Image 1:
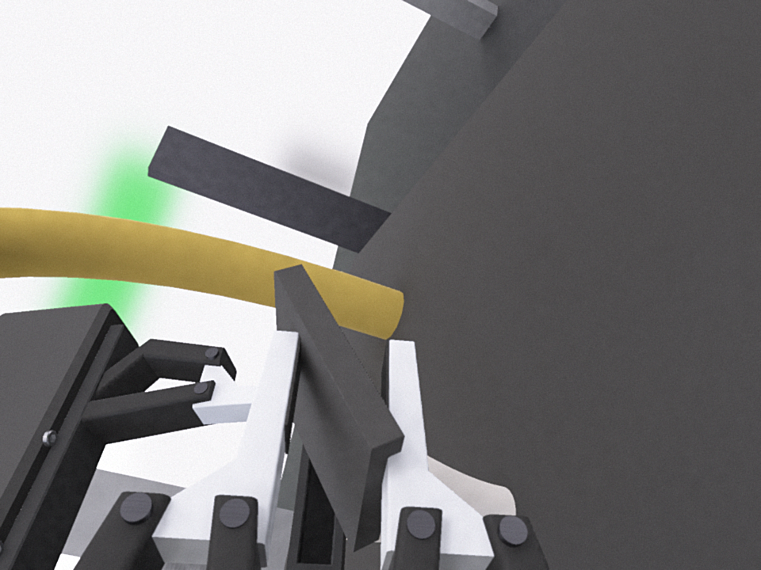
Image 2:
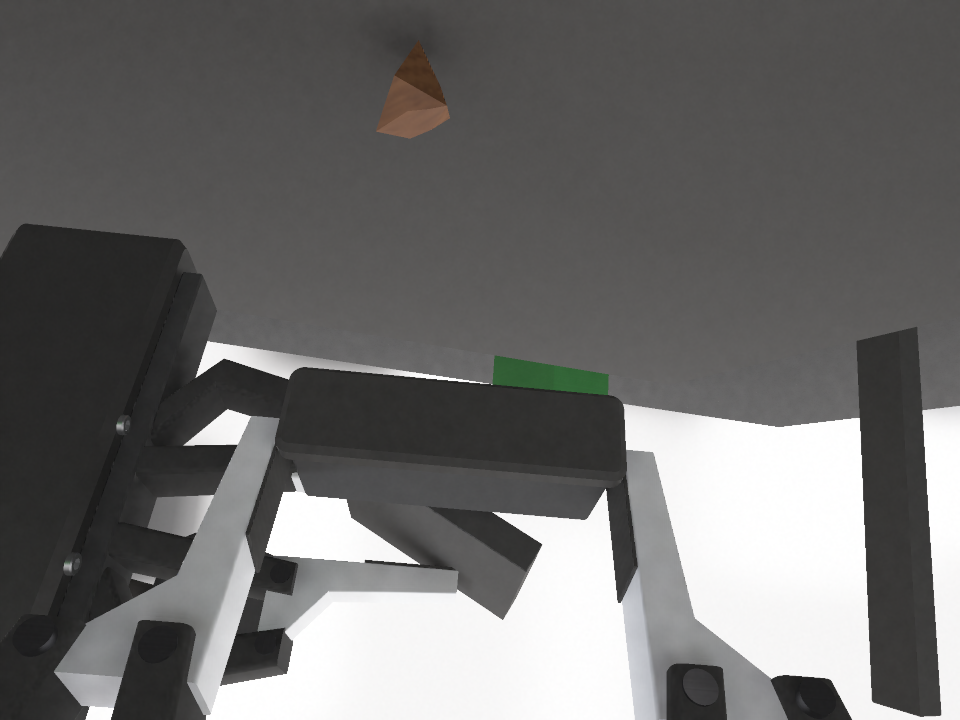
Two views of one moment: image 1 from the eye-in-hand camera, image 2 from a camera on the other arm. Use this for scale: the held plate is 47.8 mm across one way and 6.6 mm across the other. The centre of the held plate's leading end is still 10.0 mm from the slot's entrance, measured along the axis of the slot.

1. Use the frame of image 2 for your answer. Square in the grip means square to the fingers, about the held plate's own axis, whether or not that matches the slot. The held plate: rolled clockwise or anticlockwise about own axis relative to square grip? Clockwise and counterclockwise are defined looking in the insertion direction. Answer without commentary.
Anticlockwise
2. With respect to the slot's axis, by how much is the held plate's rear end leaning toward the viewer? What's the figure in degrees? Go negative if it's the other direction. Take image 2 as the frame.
0
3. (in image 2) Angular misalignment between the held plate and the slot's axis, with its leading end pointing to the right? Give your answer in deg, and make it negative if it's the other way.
0
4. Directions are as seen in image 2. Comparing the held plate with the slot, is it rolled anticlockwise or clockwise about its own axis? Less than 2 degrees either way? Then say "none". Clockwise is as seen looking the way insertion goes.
Anticlockwise
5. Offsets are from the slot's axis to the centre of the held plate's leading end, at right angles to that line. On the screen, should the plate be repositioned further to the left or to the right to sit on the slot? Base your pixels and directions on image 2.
It should be repositioned further to the right.
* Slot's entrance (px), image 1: (324, 468)
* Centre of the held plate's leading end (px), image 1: (324, 459)
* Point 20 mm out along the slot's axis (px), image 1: (326, 428)
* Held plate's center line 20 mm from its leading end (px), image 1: (327, 416)
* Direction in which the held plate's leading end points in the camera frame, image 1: [-0.10, 0.71, 0.69]
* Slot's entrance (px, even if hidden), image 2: (450, 476)
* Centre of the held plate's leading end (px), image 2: (435, 493)
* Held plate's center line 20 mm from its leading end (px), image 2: (433, 524)
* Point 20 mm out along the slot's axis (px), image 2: (447, 511)
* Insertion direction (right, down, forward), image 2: [0.08, -0.52, -0.85]
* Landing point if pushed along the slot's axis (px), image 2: (435, 475)
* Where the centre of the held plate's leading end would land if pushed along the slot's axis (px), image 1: (323, 477)
